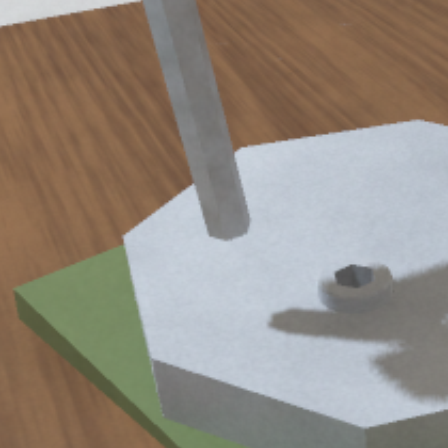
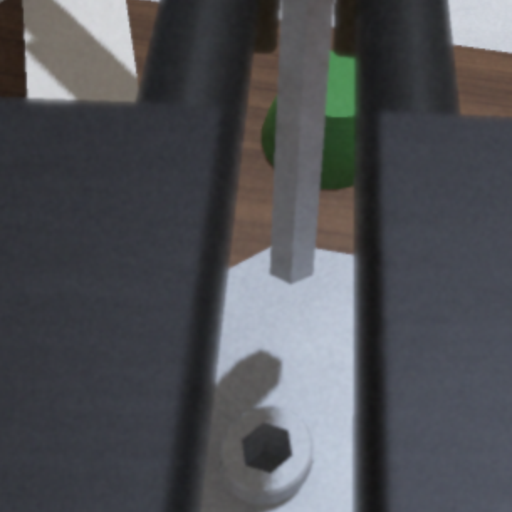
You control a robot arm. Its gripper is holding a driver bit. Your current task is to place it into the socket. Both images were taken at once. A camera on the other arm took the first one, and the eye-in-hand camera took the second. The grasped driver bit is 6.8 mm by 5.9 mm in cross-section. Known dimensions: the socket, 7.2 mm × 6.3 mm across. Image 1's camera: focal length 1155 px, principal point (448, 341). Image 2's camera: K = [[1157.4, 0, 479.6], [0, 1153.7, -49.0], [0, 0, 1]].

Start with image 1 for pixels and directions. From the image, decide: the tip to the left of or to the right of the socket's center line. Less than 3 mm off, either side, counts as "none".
left
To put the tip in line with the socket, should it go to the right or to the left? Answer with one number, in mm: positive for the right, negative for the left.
18.5
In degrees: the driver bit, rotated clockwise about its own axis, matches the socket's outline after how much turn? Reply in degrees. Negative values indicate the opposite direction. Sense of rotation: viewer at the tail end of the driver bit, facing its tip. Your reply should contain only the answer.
-12
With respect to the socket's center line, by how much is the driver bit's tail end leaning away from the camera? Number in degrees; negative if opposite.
-1
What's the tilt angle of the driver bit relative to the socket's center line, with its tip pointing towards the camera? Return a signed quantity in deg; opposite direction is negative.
-1
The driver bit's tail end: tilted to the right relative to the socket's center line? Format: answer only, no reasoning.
no
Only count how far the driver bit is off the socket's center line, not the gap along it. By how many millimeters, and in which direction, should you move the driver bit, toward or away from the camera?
4.9 mm away from the camera
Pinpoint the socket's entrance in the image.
(354, 276)
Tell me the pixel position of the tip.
(230, 230)
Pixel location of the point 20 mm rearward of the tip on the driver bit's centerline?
(198, 111)
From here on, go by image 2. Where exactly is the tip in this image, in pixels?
(291, 266)
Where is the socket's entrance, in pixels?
(267, 447)
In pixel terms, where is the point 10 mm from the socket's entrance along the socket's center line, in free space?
(267, 409)
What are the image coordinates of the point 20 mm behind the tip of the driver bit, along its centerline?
(298, 163)
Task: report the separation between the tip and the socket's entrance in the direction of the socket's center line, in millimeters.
13.6
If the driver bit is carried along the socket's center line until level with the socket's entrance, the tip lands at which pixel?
(290, 320)
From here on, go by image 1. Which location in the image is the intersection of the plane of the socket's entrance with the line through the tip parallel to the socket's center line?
(240, 303)
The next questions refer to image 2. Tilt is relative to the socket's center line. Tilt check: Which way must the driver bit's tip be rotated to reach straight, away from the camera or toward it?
The tip must be rotated 6° away from the camera.
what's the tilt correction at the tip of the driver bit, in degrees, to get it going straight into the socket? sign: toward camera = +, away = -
-6°
